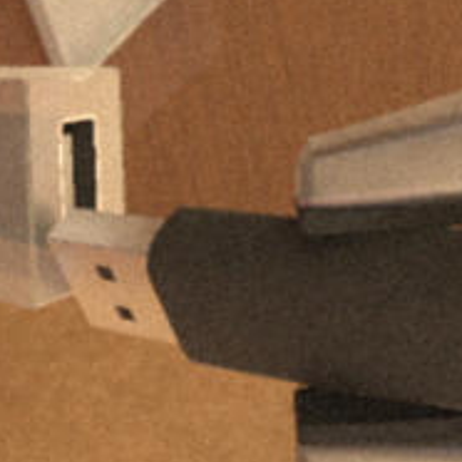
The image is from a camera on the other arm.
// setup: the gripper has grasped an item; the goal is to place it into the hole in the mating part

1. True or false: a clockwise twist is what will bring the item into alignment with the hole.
True

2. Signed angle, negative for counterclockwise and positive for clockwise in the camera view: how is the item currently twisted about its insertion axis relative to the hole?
-31°

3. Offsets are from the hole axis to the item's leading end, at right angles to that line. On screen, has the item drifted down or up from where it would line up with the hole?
Down

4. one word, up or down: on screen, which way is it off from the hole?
down

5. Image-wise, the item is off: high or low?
Low

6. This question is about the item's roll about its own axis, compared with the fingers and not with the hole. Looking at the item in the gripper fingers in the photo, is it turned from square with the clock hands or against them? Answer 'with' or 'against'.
against

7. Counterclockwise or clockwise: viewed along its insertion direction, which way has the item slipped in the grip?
It has slipped counterclockwise in the grip.
